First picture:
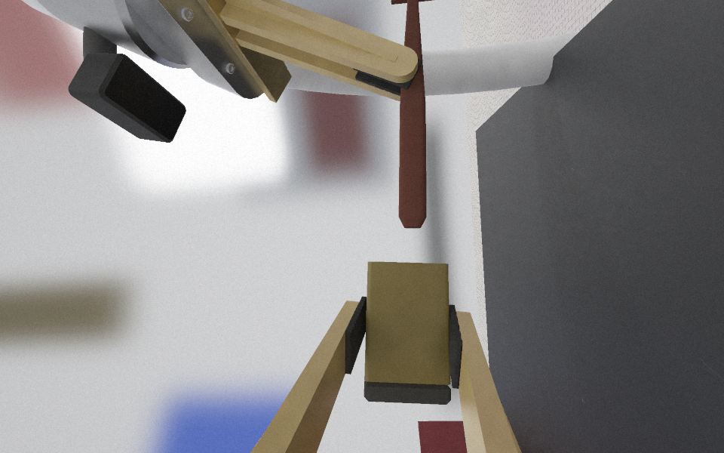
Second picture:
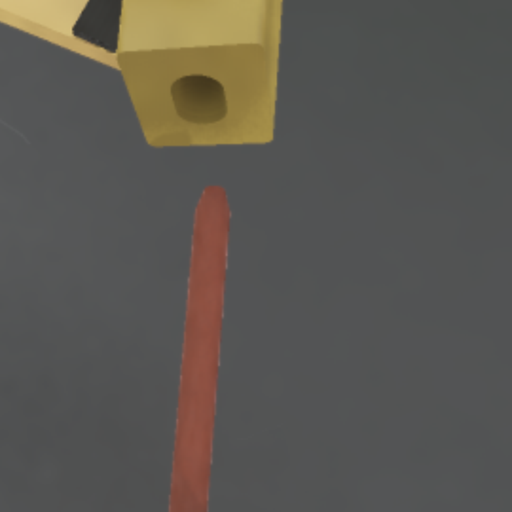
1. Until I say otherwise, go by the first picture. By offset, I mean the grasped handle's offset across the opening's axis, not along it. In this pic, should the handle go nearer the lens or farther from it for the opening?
Nearer
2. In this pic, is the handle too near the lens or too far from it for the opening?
Too far
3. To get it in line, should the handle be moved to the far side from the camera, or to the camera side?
To the camera side, 3.3 mm.
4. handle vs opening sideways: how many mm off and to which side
2.6 mm, right
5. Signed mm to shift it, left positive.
2.6 mm
